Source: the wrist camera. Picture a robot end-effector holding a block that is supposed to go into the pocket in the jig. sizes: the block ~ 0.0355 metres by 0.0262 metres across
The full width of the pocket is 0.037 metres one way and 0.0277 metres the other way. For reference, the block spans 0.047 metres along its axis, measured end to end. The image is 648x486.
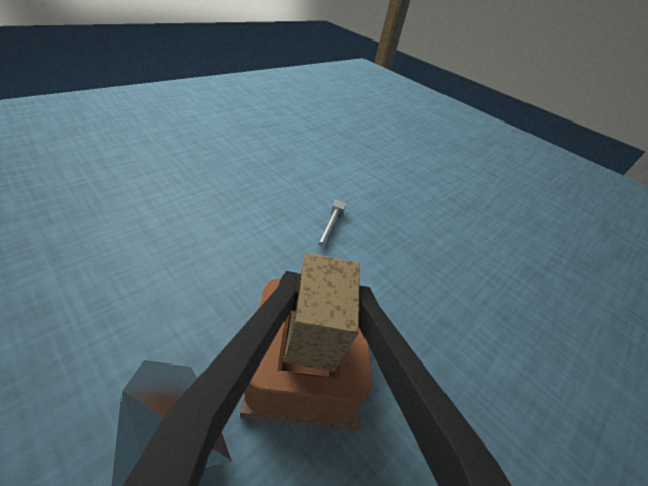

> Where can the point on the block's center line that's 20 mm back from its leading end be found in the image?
(319, 317)

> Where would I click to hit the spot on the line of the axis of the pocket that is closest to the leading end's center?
(312, 333)

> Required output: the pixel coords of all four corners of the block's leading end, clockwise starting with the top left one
(293, 301), (337, 309), (333, 371), (283, 362)

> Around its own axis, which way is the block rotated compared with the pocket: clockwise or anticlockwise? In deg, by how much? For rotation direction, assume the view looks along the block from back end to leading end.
1.3 degrees clockwise

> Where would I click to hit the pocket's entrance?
(310, 340)

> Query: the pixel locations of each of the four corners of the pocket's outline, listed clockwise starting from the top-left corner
(289, 311), (335, 317), (335, 375), (281, 368)

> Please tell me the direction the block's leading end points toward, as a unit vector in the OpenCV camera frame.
[-0.18, 0.63, 0.75]

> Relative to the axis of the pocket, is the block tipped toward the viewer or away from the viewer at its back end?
Toward

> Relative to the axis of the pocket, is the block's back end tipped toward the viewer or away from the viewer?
Toward

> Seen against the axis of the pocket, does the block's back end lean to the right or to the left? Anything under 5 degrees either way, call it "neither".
neither

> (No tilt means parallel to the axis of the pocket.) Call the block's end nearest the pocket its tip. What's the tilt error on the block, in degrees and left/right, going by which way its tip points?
3.7° left

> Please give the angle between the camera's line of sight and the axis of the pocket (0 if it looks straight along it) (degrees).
35.5

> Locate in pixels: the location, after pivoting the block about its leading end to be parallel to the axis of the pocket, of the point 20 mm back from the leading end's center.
(318, 310)

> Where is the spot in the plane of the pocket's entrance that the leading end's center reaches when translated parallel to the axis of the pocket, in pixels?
(310, 341)
